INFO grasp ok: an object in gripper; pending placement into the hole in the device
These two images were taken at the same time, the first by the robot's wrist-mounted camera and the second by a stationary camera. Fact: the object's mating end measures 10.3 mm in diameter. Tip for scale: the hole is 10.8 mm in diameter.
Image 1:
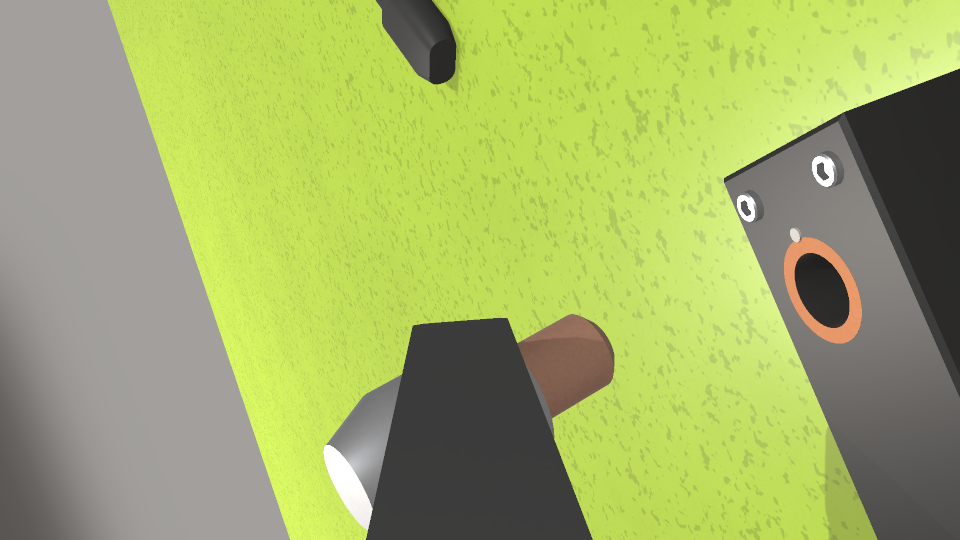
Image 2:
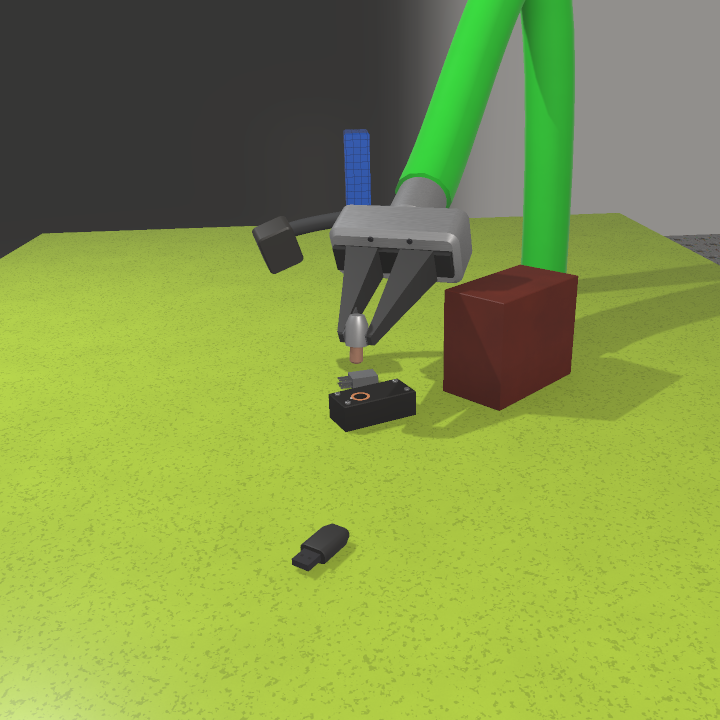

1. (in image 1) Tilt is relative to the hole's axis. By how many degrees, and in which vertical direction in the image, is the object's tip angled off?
6.4° up
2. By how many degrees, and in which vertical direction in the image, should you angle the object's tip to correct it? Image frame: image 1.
6.4° down
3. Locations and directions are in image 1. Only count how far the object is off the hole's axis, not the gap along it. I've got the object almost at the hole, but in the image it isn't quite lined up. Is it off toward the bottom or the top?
top
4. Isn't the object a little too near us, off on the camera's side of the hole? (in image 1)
No
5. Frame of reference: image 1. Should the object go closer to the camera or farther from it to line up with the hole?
Closer
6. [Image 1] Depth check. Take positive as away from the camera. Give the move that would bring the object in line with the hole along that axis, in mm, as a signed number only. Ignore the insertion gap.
-4.3
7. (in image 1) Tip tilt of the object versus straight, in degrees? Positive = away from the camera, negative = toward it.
+5.6°
